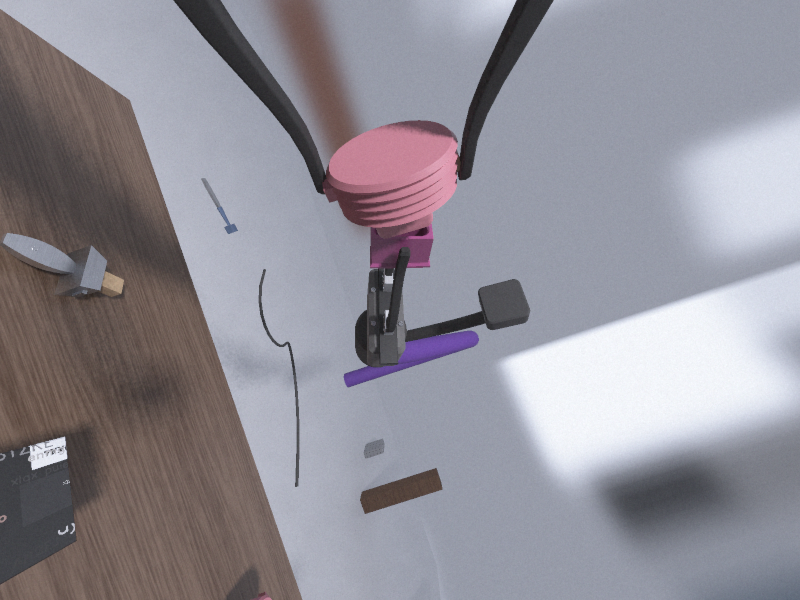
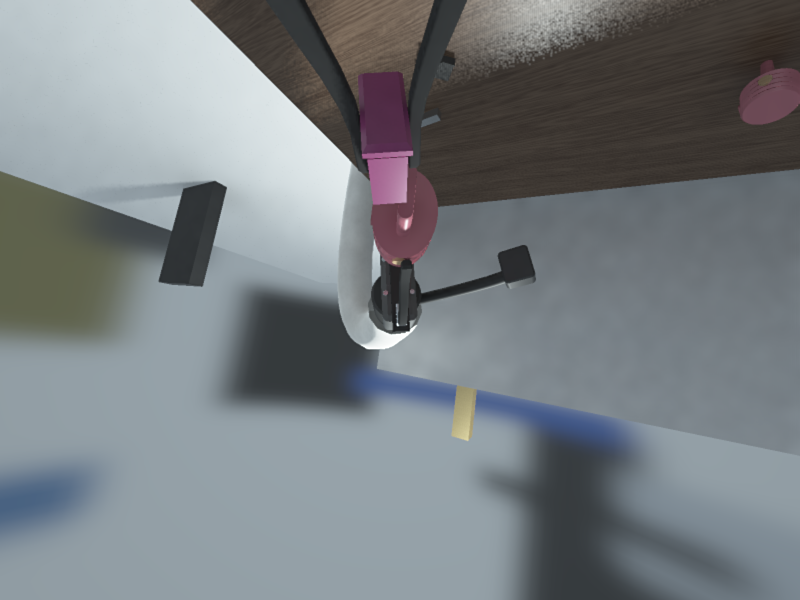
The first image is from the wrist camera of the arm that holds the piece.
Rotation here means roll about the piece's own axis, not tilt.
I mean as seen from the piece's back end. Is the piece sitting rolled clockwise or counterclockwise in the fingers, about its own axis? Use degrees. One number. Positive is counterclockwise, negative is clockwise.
9.0
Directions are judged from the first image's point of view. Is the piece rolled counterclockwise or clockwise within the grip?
counterclockwise
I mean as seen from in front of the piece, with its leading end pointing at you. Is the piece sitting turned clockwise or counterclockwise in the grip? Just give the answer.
clockwise
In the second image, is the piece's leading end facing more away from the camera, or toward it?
toward
